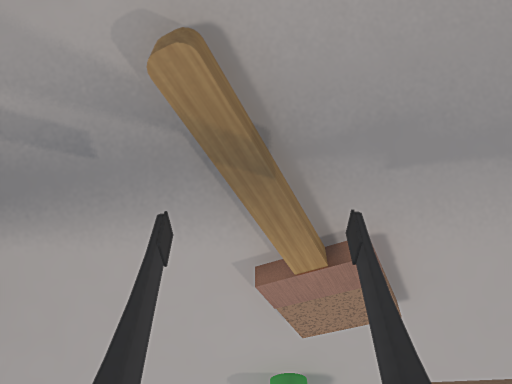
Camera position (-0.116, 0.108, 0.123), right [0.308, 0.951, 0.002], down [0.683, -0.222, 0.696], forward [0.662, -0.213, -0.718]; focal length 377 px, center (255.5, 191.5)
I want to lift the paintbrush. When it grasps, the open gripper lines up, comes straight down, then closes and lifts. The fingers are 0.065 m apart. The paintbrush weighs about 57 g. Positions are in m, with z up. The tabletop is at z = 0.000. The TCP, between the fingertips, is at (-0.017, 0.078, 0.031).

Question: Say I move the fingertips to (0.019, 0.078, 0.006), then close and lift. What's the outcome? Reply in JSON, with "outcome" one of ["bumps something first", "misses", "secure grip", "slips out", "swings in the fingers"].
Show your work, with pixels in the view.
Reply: Open fingertips: (215, 230) and (351, 229)
Their height above the table: 0.006 m
Way in: clear.
The fingers overlap it by 0.006 m from their tips.
Width at the pads: 0.025 m
Once gripped, the pads press on it head-on.
Weight: about 57 g
Center of mass: (309, 260), 0.027 m horizontally from the middle of where it's gripped
The pads can hold that.
Answer: {"outcome": "secure grip"}
